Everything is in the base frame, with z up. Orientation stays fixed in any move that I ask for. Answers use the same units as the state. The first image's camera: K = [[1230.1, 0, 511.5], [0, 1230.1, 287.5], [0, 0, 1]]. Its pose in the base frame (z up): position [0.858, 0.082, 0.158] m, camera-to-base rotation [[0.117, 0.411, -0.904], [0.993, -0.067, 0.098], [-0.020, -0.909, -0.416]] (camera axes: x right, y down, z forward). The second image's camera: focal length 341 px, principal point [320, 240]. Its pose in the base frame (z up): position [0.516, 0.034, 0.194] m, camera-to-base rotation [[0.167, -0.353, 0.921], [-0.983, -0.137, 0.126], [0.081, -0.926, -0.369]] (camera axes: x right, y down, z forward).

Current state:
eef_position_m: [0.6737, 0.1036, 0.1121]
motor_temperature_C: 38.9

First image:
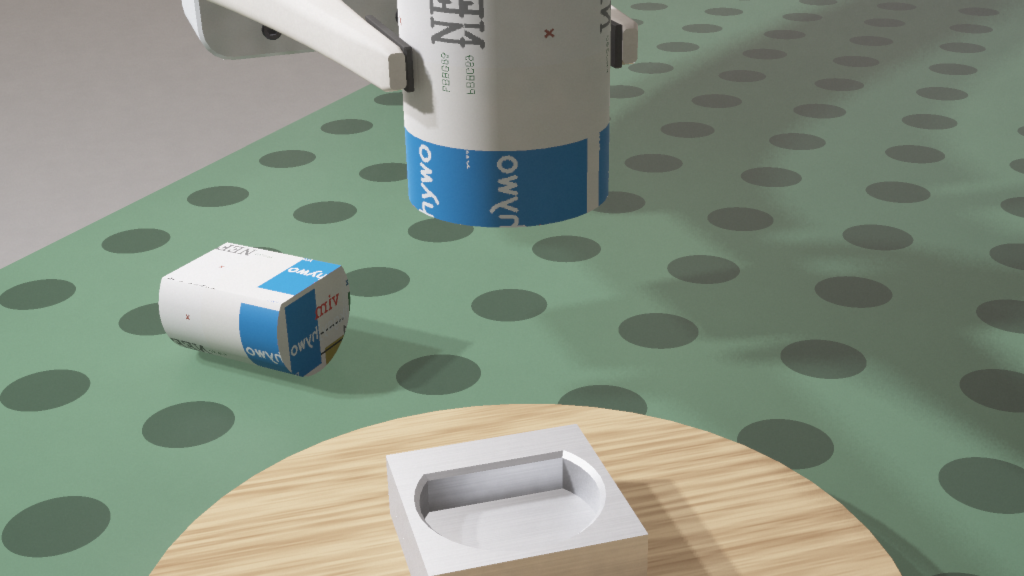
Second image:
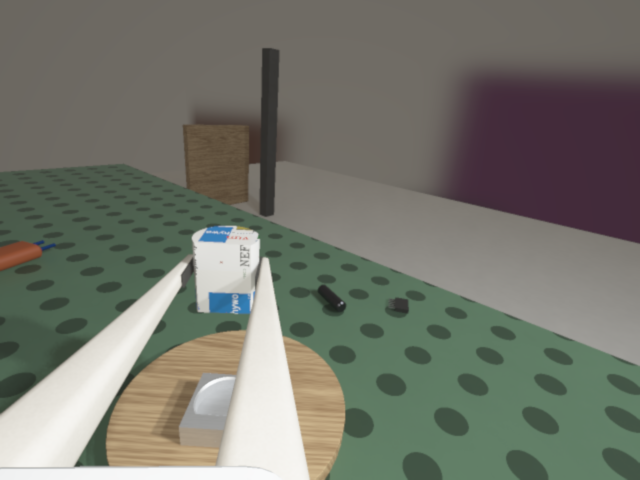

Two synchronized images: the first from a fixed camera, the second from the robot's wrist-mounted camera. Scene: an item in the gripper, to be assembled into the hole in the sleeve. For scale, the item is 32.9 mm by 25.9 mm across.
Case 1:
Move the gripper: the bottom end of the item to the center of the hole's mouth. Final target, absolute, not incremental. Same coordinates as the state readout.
[0.6671, 0.1032, 0.0485]
